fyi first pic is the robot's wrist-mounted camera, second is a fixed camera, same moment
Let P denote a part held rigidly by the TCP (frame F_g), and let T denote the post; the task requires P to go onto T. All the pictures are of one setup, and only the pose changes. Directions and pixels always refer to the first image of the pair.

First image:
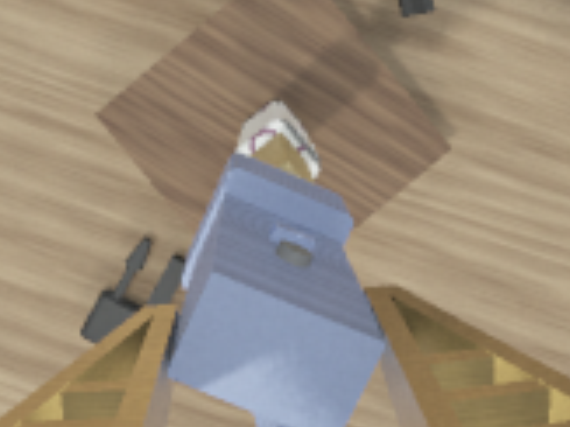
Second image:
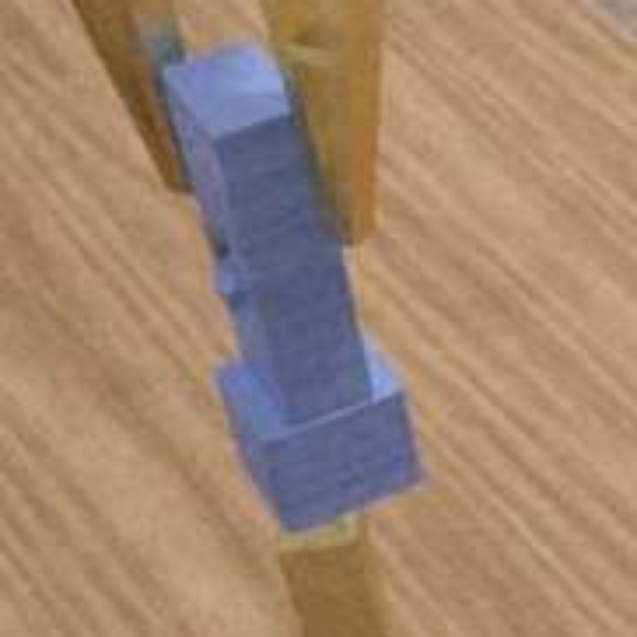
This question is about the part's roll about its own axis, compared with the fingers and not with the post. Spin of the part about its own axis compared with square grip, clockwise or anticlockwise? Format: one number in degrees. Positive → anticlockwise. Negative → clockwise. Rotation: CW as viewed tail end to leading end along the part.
-28.5
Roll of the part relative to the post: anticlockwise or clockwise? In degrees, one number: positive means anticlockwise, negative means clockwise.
26.9
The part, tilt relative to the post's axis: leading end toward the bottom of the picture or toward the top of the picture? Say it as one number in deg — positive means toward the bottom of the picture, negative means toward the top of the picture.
-2.4
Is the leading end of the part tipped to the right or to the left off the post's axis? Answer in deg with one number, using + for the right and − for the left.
-1.0
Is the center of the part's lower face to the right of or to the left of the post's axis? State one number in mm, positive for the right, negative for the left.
-2.7
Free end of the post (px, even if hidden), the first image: (282, 206)
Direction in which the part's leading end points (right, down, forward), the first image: [0.06, -0.09, 0.99]
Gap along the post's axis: 6.4 mm

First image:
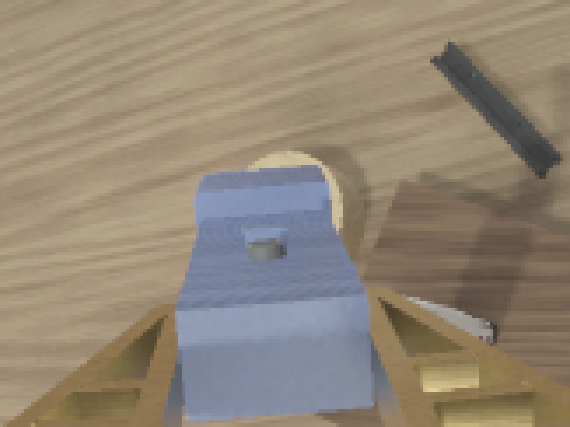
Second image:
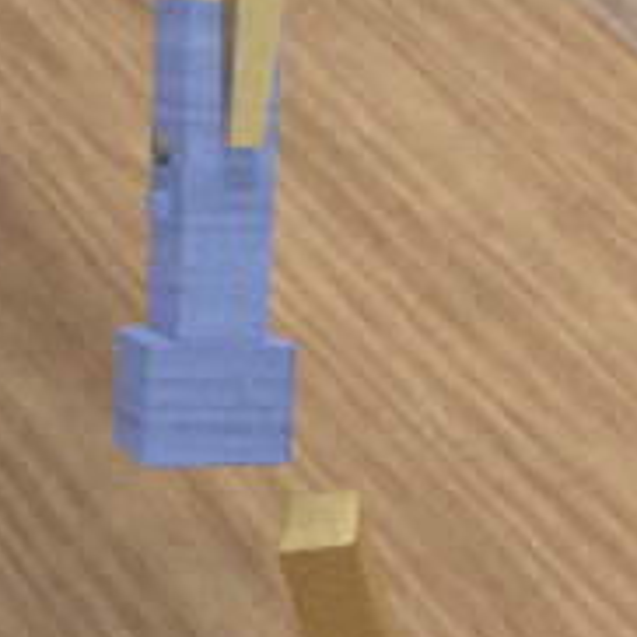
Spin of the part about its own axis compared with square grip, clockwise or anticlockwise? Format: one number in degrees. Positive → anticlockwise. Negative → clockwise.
0.0
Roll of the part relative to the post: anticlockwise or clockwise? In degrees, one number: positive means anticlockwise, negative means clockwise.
24.0
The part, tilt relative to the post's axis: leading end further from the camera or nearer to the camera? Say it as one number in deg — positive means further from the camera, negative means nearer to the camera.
31.7
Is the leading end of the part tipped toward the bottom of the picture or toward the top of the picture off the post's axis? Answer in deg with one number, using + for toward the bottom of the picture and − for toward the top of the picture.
-14.1
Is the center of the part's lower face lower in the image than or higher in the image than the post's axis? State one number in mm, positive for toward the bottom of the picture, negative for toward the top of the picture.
-12.4
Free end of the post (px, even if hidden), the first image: (237, 302)
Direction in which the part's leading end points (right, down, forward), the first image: [0.06, -0.09, 0.99]
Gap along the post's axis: 8.4 mm
